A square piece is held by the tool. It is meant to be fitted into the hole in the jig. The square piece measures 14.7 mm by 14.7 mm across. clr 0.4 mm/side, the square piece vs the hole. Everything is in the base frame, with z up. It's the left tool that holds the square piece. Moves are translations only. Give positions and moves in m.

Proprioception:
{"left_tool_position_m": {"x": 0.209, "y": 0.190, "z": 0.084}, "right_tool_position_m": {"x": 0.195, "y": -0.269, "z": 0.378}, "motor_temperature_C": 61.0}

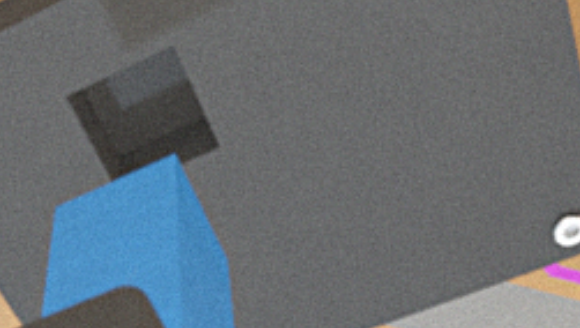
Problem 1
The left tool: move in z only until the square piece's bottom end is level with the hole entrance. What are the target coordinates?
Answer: {"x": 0.209, "y": 0.190, "z": 0.056}
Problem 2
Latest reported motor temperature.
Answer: 61.0 C
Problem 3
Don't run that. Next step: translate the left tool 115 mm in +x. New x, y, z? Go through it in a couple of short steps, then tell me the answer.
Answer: Now at {"x": 0.209, "y": 0.190, "z": 0.084}
Move by {"x": 0.115, "y": 0.000, "z": 0.000}
x: 0.209 + 0.115 = 0.324
y: 0.190 + 0.000 = 0.190
z: 0.084 + 0.000 = 0.084
=> {"x": 0.324, "y": 0.190, "z": 0.084}
